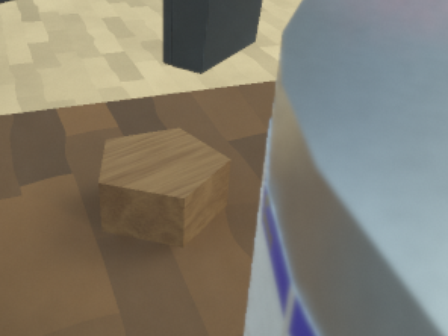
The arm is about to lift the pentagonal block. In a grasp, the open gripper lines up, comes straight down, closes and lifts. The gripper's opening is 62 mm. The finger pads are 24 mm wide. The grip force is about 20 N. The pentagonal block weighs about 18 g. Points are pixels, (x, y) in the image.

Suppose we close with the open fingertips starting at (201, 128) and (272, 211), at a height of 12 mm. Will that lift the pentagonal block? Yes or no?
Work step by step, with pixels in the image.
Way in: clear.
The fingers overlap it by 8 mm from their tips.
They only catch its edge, so the first finger pushes it aside.
Answer: No
